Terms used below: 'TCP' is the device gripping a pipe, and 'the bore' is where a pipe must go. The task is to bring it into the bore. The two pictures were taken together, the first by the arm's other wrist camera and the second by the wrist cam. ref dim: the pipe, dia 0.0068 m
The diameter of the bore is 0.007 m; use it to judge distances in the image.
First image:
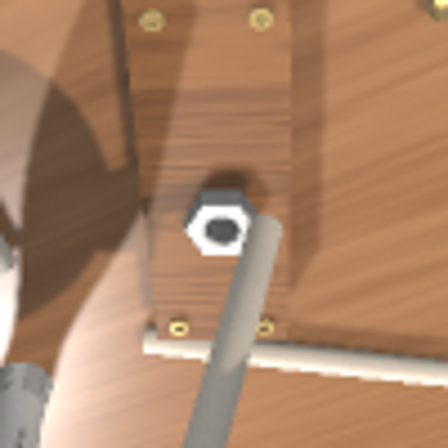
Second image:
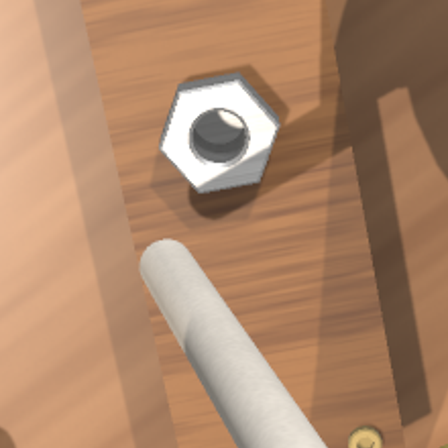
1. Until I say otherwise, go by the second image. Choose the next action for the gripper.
Swing the pipe's back end 10 degrees left and 4 degrees to the far side, pivoting on its tip. Shift the pipe 6 mm right and 14 mm to the near side. Then slide it straight in.
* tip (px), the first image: [265, 227]
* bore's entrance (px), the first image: [221, 231]
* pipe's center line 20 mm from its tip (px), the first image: [245, 300]
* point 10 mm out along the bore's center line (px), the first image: [220, 262]
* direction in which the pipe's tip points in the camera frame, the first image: [0.27, -0.68, 0.68]
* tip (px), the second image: [166, 265]
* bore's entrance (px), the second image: [219, 138]
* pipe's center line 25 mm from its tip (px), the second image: [199, 318]
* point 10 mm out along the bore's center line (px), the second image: [219, 157]
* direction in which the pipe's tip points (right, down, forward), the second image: [-0.15, -0.24, 0.96]
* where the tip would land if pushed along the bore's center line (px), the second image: [168, 235]
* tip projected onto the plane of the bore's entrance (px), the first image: [264, 186]

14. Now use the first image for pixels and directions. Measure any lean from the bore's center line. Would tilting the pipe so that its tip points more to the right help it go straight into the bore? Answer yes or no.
no

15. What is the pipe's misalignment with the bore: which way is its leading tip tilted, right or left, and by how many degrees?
Right, 11 degrees
